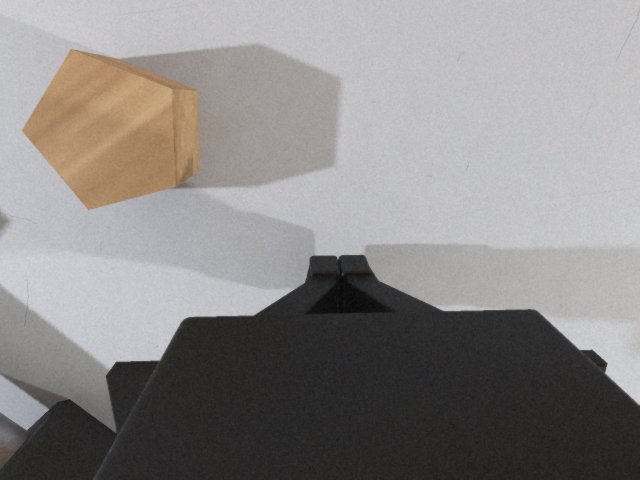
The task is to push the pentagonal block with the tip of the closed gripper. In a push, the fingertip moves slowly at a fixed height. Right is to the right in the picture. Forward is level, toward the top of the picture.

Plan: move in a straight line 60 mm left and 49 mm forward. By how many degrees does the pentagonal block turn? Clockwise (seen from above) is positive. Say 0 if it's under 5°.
0

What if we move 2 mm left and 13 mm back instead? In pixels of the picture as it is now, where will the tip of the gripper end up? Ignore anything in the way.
[330, 318]

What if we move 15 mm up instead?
[340, 304]
